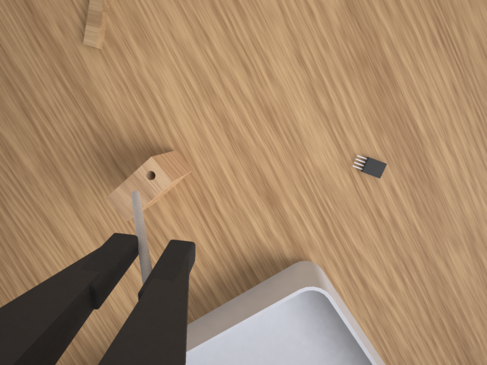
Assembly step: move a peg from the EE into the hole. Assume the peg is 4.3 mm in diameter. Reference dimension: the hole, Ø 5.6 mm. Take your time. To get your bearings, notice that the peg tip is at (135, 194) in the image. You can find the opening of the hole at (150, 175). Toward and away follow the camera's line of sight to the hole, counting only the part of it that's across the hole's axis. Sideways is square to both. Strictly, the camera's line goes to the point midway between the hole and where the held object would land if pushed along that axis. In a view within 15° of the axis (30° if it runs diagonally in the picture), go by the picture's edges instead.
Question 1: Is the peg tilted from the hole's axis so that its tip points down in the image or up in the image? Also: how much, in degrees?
31 degrees up

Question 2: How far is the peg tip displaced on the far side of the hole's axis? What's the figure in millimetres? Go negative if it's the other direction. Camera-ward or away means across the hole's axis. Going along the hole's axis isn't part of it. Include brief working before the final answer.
Tip at (135, 194), hole at (150, 175)
Gap along the axis ≈ 21.4 mm
Pushed straight in, it lands at (150, 186)
Its miss has a component of 4.8 px away from the camera
Scale that way ≈ 1.6 px/mm
Offset = 4.8 / 1.6 = 3.0 mm
=> 3.0

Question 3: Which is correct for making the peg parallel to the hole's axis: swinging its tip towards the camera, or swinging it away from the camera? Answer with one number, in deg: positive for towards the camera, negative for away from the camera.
16
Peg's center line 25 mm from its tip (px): (139, 223)
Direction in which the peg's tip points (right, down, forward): [-0.36, -0.52, 0.78]
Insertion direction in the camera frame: [0.09, -0.18, 0.98]
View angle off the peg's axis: 34 degrees
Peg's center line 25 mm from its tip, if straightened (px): (110, 206)
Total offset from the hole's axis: 6.5 mm
